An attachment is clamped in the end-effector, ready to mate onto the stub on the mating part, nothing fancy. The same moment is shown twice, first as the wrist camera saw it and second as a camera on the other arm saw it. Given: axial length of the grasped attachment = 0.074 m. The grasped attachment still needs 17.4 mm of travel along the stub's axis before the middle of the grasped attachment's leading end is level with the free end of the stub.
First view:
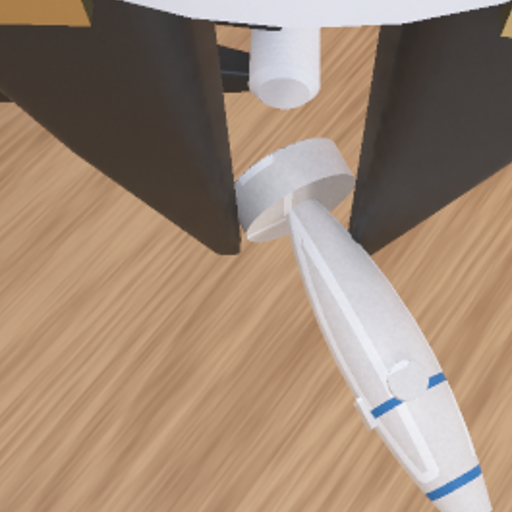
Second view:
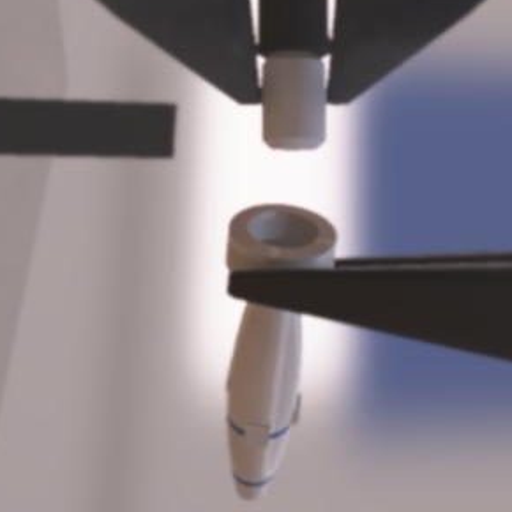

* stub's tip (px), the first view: [284, 93]
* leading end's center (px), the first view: [281, 173]
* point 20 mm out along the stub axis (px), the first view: [282, 178]
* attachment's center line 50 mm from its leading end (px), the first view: [406, 396]
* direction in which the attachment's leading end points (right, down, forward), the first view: [-0.47, -0.85, 0.25]
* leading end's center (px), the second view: [283, 228]
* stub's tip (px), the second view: [294, 149]
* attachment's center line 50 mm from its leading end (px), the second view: [260, 411]
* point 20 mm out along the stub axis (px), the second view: [294, 240]
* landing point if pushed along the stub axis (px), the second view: [282, 149]
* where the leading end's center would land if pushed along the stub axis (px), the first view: [283, 101]

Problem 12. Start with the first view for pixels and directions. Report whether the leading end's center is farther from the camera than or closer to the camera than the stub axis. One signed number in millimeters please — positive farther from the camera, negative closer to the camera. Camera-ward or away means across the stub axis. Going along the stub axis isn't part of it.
2.5

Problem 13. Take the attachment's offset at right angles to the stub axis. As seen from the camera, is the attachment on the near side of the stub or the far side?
far

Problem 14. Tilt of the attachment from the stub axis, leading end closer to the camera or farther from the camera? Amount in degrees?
closer, 7 degrees

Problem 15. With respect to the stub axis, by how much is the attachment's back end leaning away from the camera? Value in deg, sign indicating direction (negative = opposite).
7
